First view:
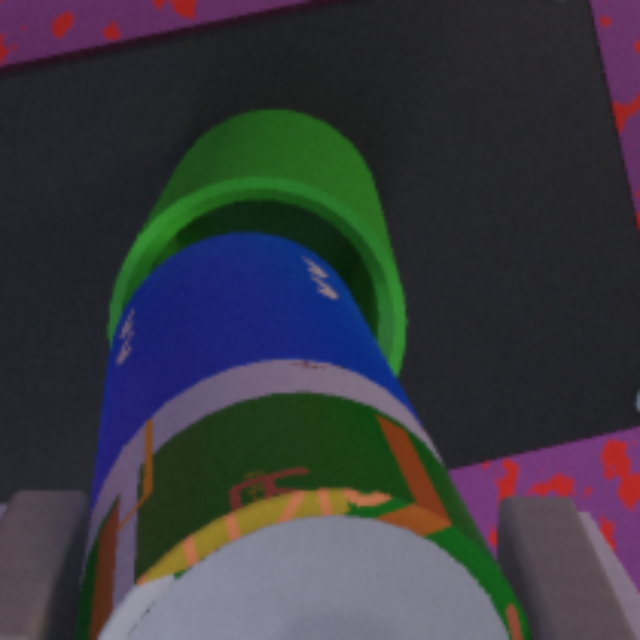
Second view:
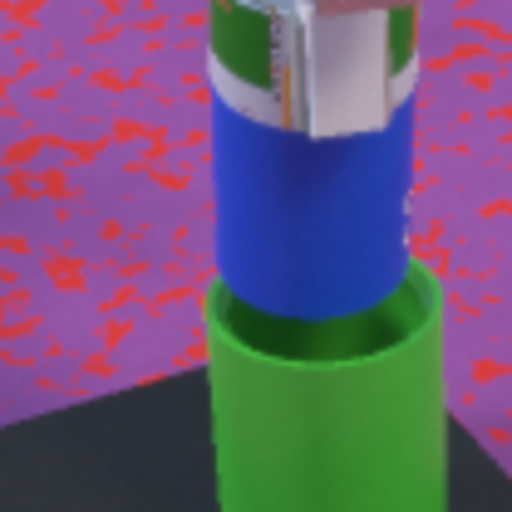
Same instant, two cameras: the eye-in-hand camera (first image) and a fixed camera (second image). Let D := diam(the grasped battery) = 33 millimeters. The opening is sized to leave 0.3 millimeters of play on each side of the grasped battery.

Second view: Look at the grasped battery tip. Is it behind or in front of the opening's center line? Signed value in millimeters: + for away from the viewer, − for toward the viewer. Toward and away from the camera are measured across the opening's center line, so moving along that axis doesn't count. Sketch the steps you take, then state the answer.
The second view: tip at (312, 255), opening at (323, 300)
The first view: tip at (239, 361), opening at (257, 326)
Let g be the gap along the axis, d the offset away from the second view's camera, and s the offset to the right in the second view
s ≈ -1.6 mm
In the second view it looks 7.7 mm out along the axis: 0.84 g + 0.55 d = 7.7
In the first view it looks -1.8 mm across the axis (right is positive): -1.0 d + 0.09 s = -1.8
Solving: g = 8.1 mm, d = 1.7 mm
=> 1.7
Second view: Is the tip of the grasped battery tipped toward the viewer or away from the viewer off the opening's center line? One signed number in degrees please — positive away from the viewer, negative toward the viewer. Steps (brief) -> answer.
Tip at (312, 255)
20 mm back along its center line: (312, 163)
If it were straight, that would be at (306, 153)
The difference has a component of 9.0 px toward the viewer
At about 3.09 px/mm, that's 9.0 / 3.09 = 2.9 mm
Its tail end leans asin(2.9 / 20) = 8° that way, so its tip points away from the viewer
=> 8
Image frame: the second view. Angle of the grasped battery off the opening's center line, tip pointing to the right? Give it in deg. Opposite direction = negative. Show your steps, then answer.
Tip at (312, 255)
20 mm back along its center line: (312, 163)
If it were straight, that would be at (306, 153)
The difference has a component of 5.5 px to the right
At about 6.08 px/mm, that's 5.5 / 6.08 = 0.9 mm
Its tail end leans asin(0.9 / 20) = 3° that way, so its tip points to the left
=> -3
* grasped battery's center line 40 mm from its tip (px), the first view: (275, 552)
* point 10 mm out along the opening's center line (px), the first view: (253, 358)
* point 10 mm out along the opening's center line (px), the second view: (321, 251)
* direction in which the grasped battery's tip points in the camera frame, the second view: [-0.03, 0.67, 0.74]
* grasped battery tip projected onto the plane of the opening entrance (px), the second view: (314, 295)
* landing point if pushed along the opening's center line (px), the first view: (243, 335)
